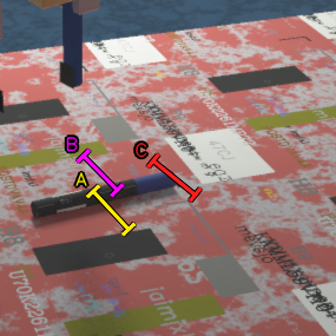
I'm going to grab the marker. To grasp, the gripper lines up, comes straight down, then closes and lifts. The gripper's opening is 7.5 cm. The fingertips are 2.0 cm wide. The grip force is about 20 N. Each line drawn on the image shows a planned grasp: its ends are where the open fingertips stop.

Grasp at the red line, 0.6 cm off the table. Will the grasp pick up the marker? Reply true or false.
true
